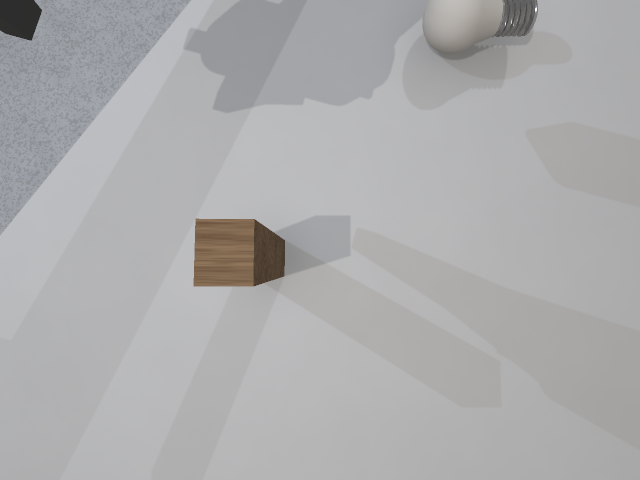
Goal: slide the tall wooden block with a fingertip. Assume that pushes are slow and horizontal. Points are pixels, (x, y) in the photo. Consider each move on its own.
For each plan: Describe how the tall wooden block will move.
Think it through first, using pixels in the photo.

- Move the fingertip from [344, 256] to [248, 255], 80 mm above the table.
Center of mass: [253, 256]
The push is 80 mm up, and the edge of the base is 13 mm past the center of mass.
Tipping takes table friction over about 0.2, and most tables have more.
Answer: It starts to tip over.

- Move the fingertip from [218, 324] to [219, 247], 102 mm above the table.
Center of mass: [253, 256]
The push is 102 mm up, and the edge of the base is 16 mm past the center of mass.
Tipping takes table friction over about 0.2, and most tables have more.
Answer: It starts to tip over.
